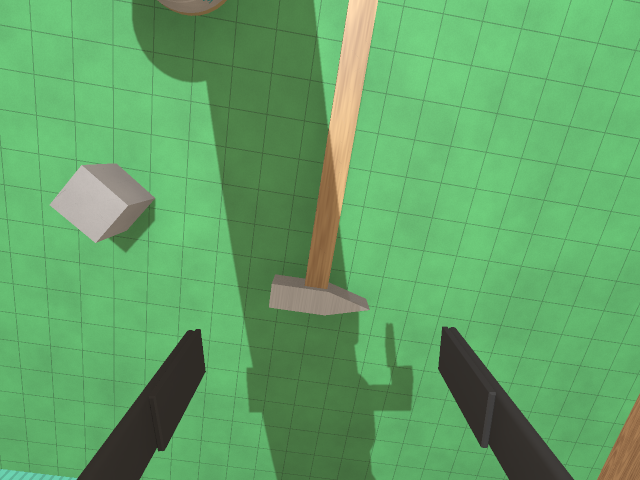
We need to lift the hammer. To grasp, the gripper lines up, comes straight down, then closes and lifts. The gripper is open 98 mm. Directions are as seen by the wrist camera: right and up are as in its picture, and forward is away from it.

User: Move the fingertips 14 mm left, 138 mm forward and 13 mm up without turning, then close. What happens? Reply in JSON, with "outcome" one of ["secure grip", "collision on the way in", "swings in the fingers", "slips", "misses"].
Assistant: {"outcome": "secure grip"}

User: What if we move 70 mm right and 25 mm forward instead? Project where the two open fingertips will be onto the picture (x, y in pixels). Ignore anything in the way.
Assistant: [364, 332] and [562, 330]

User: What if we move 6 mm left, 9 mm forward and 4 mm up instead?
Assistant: [196, 333] and [417, 331]

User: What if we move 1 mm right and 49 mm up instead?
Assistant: [207, 232] and [443, 230]

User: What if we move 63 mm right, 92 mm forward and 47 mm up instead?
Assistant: [341, 238] and [481, 237]
